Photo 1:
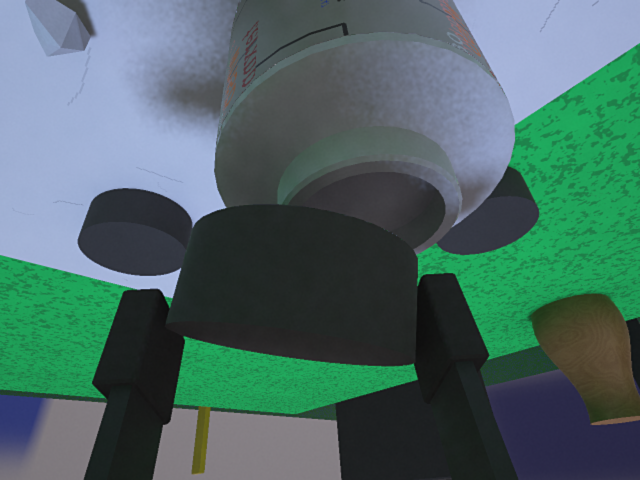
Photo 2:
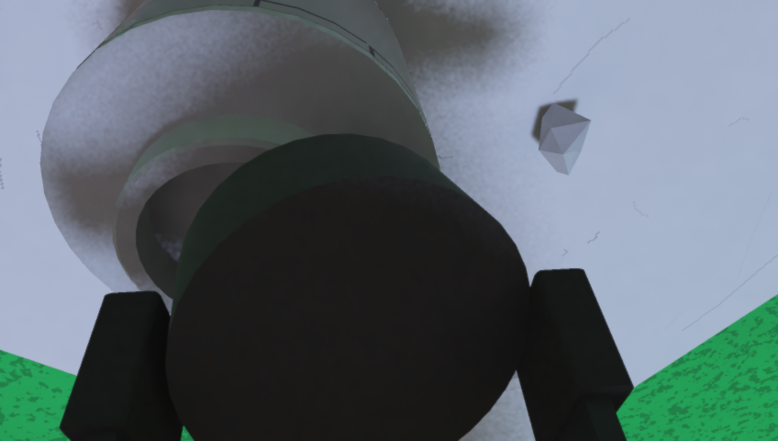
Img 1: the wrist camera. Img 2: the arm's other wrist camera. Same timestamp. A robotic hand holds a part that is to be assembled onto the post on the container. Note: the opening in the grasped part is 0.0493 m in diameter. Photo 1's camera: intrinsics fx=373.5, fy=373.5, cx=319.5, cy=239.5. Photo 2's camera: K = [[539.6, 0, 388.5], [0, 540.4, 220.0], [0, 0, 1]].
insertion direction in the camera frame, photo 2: [-0.10, -0.59, 0.80]
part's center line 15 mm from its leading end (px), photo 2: (354, 325)
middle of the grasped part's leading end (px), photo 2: (336, 279)
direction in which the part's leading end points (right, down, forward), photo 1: [0.13, -0.92, 0.38]
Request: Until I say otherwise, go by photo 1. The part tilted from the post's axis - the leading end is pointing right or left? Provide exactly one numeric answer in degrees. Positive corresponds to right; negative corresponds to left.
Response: 12
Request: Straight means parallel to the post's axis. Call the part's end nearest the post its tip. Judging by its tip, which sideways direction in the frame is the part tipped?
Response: Right
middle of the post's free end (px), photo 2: (245, 251)
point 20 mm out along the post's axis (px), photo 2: (231, 329)
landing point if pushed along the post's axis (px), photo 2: (335, 247)
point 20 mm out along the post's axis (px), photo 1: (380, 293)
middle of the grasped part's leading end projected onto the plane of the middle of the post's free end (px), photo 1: (303, 226)
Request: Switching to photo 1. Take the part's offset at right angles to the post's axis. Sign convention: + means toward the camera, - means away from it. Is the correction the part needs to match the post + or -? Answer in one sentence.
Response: The correction is -.
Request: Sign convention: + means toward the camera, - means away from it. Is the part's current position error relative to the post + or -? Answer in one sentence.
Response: The error is +.
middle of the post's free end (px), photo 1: (369, 225)
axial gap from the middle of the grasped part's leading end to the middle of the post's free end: 9 mm
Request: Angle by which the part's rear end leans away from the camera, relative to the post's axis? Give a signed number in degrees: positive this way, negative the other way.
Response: 11
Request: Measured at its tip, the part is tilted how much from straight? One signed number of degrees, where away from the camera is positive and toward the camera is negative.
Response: -11°
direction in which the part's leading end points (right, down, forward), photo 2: [-0.28, -0.39, 0.88]
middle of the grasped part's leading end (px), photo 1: (304, 256)
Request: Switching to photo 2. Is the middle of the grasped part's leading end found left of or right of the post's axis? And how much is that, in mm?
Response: 17 mm right
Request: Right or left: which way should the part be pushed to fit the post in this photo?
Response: It should be pushed to the left.
